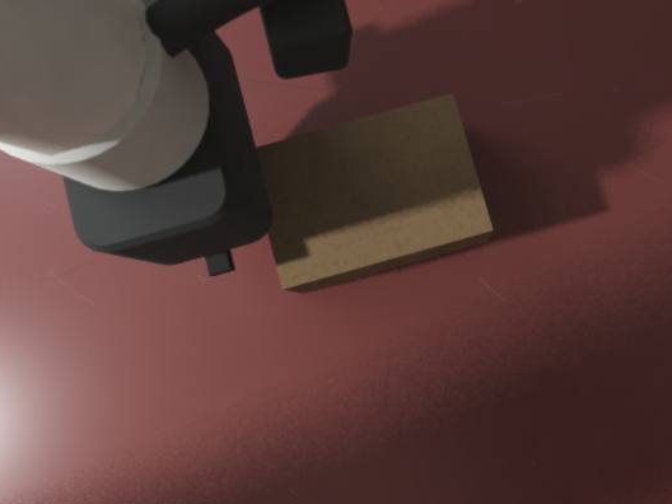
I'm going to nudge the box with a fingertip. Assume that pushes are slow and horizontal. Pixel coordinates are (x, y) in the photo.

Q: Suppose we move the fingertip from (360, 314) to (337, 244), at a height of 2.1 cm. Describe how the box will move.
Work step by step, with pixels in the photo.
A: In the photo, it goes mostly up.
The center of mass is at (373, 198).
The push's line passes left of the center of mass.
Pushing up, left of the center of mass, turns it clockwise.
Answer: It slides, and turns clockwise by about 20° (seen from above).
